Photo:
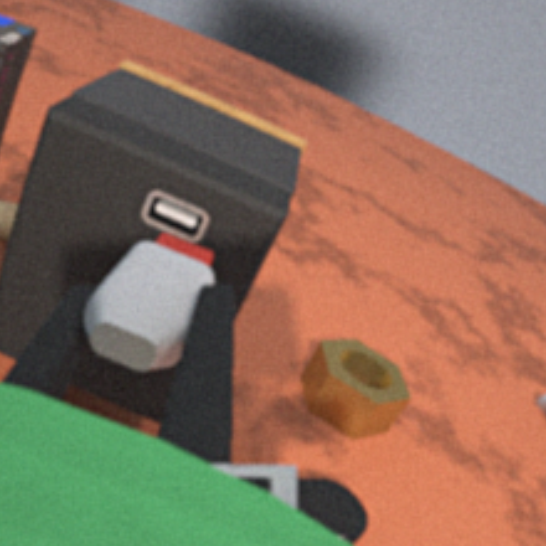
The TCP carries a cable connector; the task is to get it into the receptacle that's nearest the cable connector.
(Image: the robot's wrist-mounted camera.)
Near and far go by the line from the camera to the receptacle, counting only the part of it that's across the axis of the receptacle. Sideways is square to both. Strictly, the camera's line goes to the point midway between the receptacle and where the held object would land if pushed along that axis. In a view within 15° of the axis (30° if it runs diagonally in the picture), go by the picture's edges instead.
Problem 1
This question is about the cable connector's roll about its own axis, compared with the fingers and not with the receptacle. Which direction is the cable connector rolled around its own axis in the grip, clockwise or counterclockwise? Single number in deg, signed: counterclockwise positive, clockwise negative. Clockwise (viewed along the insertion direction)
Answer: -23
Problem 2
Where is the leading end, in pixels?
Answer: (184,253)
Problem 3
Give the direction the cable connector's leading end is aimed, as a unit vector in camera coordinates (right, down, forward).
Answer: [0.06, -0.43, 0.90]
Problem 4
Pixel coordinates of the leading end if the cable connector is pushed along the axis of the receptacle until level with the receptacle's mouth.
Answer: (194,232)
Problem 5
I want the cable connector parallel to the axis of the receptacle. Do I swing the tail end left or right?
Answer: right
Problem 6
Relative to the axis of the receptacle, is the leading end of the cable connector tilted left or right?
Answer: right
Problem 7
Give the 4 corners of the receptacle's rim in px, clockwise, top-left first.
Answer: (154,193), (205,216), (195,239), (145,217)
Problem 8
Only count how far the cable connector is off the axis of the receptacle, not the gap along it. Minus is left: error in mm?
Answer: 5.5 mm
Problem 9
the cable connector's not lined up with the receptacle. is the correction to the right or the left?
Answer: to the left
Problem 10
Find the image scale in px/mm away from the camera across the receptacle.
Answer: 4.1
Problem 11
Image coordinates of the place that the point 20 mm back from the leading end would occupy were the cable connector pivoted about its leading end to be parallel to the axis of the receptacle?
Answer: (162,297)
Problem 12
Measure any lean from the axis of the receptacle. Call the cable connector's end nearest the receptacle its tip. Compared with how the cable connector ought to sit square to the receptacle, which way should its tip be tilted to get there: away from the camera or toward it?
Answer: Toward it
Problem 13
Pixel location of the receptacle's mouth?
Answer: (175,216)
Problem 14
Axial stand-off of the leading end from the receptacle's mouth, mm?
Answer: 11.7 mm
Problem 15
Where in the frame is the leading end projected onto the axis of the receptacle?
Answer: (163,236)
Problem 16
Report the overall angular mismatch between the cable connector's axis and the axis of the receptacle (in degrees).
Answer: 4
